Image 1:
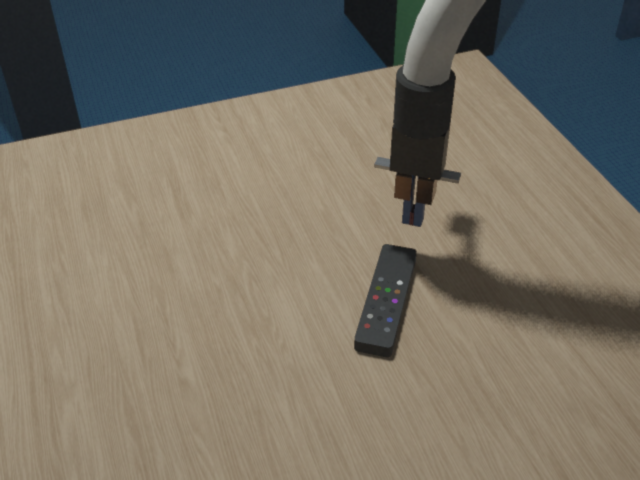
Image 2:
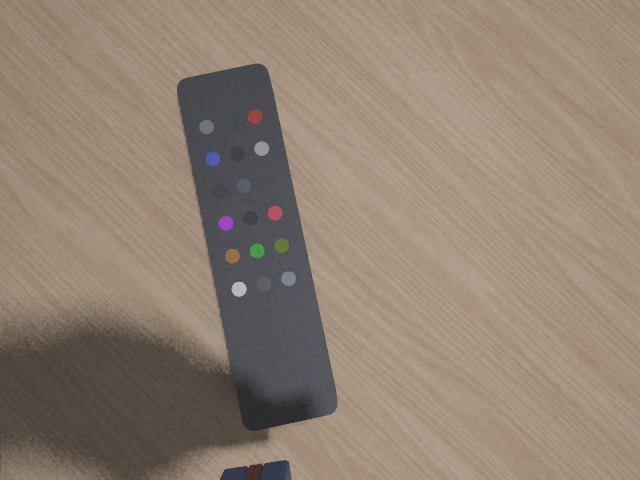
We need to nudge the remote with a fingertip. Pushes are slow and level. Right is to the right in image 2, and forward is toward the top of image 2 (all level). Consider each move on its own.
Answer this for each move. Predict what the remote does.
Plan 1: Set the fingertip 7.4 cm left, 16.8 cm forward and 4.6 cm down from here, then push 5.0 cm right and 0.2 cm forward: It slides, and turns clockwise by about 15° (seen from above).
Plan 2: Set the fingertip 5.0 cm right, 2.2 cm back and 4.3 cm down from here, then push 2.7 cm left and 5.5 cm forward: It slides along with almost no turn.
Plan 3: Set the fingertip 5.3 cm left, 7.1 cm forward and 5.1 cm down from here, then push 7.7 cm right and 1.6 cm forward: It slides, and turns counterclockwise by about 35° (seen from above).
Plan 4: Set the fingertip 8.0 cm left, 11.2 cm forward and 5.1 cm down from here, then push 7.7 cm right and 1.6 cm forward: It slides, and turns clockwise by about 30° (seen from above).
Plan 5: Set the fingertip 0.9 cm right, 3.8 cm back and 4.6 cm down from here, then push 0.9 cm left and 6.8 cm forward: It slides along with almost no turn.
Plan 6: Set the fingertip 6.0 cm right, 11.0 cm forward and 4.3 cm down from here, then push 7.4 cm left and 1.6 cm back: It slides along with almost no turn.
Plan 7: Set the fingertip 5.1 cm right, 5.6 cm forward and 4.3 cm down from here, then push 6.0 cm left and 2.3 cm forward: It slides, and turns clockwise by about 20° (seen from above).
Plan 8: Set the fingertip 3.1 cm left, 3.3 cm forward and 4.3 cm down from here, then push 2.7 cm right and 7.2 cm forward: It slides, and turns counterclockwise by about 15° (seen from above).
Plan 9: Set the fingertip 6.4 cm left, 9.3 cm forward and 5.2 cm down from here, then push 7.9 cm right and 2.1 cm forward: It slides, and turns clockwise by about 30° (seen from above).
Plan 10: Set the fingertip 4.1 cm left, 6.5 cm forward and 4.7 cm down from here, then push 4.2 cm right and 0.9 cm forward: It slides, and turns counterclockwise by about 25° (seen from above).
